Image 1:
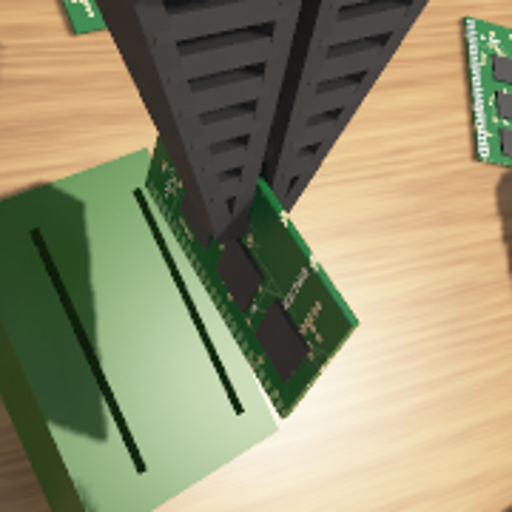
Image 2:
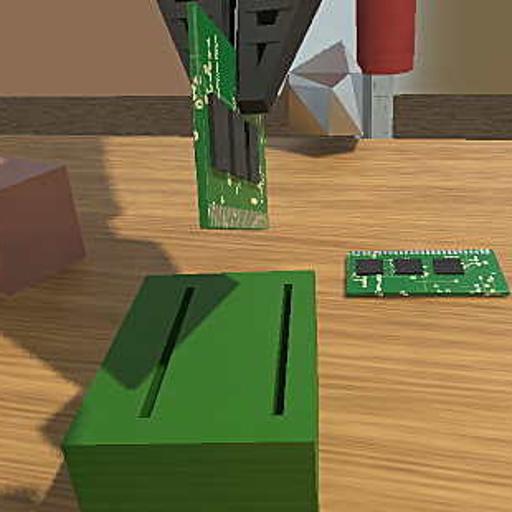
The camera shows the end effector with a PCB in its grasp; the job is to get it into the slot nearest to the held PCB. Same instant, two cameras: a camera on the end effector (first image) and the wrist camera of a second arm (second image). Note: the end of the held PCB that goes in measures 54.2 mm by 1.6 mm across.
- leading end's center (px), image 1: (210, 292)
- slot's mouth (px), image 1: (187, 299)
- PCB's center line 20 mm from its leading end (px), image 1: (236, 233)
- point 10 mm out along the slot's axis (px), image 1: (206, 292)
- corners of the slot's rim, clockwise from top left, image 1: (132, 191), (140, 187), (244, 410), (236, 415)
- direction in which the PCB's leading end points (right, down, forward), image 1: [-0.21, 0.60, 0.77]
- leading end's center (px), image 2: (240, 229)
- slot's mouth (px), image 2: (283, 339)
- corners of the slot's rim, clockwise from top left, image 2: (283, 284), (292, 284), (283, 414), (271, 415)
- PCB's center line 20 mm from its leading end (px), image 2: (235, 128)
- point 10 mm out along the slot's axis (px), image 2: (281, 299)
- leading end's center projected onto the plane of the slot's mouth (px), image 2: (251, 339)
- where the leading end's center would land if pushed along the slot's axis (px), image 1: (160, 312)
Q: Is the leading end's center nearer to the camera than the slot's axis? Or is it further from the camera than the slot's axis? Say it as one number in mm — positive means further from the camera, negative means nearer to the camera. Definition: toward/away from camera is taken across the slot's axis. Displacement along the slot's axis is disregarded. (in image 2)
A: 1
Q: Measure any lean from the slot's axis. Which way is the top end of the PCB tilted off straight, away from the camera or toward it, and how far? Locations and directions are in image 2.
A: Away from the camera, 22 degrees
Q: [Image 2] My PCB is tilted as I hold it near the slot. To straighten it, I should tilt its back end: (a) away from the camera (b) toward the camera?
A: b
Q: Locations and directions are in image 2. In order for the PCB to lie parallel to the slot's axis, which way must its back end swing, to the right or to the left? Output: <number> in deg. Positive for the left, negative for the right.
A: 2
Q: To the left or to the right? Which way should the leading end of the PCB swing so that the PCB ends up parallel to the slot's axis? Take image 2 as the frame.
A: right
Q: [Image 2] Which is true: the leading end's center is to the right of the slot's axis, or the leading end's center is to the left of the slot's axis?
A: left
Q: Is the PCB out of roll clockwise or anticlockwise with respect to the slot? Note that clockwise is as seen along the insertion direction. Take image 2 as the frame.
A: clockwise
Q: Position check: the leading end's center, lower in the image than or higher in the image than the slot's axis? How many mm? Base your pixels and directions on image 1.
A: 0 mm
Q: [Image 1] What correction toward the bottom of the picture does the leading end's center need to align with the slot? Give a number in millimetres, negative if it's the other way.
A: 0
